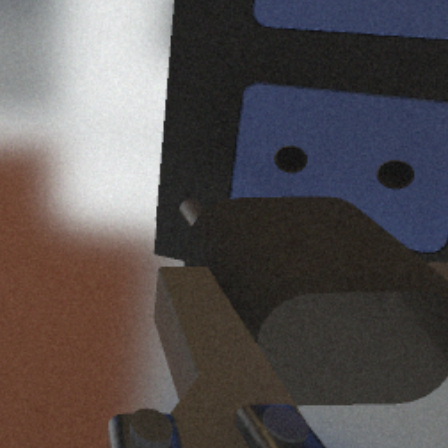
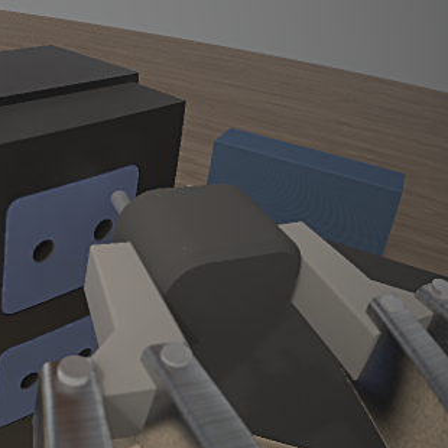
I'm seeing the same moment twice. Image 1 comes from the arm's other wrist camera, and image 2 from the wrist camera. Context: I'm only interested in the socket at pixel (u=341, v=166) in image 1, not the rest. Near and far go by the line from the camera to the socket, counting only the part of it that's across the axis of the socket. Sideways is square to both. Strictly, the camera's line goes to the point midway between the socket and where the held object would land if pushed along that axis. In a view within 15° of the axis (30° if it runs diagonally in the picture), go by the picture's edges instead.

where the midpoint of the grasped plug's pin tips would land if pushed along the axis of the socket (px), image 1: (234, 192)
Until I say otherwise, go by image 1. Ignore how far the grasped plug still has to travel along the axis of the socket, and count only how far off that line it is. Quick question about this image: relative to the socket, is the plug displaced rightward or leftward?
It's displaced leftward.
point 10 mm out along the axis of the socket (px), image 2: (100, 259)
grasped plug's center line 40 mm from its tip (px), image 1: (340, 331)
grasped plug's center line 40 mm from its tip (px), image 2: (222, 288)
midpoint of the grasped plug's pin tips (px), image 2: (153, 194)
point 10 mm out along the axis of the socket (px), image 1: (347, 187)
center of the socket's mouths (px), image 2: (74, 240)
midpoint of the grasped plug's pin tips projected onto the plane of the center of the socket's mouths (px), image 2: (136, 185)
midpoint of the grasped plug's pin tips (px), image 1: (233, 205)
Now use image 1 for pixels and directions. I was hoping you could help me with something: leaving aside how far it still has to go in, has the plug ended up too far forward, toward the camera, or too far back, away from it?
back
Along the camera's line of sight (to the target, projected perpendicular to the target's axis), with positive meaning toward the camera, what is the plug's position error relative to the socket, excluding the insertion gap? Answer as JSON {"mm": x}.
{"mm": -6.3}
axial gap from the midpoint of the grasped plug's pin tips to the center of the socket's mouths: 6.3 mm
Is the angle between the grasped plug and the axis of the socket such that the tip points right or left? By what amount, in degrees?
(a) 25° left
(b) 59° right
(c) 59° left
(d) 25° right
a
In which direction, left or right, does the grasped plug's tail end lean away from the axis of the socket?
right
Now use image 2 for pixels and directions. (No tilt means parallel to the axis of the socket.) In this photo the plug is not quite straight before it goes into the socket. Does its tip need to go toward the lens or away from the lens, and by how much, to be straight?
Toward the lens, 20°
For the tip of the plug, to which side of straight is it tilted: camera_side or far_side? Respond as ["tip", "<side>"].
["tip", "far_side"]
